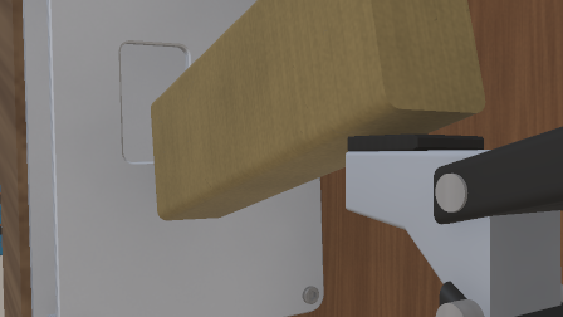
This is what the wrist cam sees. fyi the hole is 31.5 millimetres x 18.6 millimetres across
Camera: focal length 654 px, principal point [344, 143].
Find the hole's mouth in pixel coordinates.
[157, 102]

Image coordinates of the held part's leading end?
[188, 159]

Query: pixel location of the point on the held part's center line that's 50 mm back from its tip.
[277, 101]

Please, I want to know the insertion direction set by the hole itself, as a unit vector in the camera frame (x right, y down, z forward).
[-0.58, 0.02, 0.81]

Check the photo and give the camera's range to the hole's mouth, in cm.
18.3 cm

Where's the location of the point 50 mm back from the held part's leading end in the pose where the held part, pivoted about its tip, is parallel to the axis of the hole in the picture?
[288, 160]

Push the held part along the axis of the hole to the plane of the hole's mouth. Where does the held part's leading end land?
[171, 159]

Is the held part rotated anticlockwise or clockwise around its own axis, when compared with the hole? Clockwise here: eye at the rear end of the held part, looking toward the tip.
clockwise

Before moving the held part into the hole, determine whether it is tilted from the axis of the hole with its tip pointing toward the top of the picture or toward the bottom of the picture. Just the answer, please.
down

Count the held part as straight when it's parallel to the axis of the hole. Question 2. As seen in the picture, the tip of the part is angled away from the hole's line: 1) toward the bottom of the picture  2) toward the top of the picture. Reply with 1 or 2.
1

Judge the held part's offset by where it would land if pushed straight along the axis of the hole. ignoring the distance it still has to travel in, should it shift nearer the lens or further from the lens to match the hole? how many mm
nearer the lens, 2.4 mm

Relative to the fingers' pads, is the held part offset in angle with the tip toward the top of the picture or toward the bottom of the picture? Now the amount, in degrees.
down, 13 degrees
